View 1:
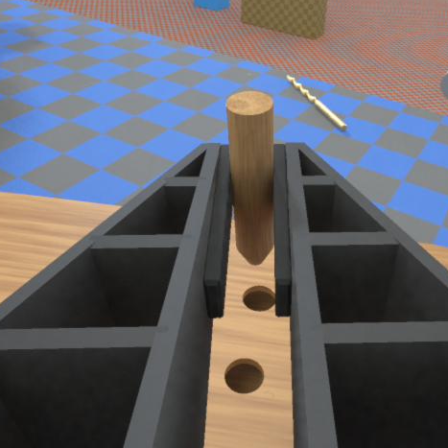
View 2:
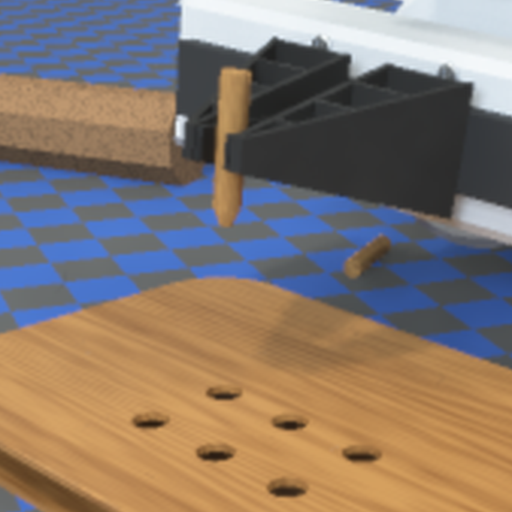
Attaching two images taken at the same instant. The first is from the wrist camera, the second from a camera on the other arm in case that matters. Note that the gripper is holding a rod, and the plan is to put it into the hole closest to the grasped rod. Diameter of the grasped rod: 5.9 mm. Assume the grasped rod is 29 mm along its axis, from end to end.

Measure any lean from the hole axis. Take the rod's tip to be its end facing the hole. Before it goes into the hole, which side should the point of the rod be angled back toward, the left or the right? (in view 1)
It should be angled back toward the left.
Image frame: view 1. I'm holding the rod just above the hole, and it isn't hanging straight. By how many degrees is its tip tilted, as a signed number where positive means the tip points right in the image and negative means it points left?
4°
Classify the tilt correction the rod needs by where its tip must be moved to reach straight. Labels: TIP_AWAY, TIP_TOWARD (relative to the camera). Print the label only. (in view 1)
TIP_TOWARD
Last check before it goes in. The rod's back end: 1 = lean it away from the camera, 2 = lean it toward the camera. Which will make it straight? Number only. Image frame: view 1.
1
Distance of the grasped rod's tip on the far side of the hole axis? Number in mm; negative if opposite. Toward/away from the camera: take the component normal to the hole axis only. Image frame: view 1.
-3
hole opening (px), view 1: [244, 375]
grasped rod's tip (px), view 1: [255, 259]
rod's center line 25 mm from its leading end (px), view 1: [250, 127]
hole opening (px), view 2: [224, 392]
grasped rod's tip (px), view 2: [225, 225]
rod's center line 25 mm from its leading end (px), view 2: [234, 92]
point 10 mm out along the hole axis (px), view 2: [222, 348]
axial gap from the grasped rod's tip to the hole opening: 35 mm
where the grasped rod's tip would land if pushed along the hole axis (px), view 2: [231, 386]
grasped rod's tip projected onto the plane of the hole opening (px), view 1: [248, 390]
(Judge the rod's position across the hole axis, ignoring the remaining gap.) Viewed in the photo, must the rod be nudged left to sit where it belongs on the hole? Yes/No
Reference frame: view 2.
Yes
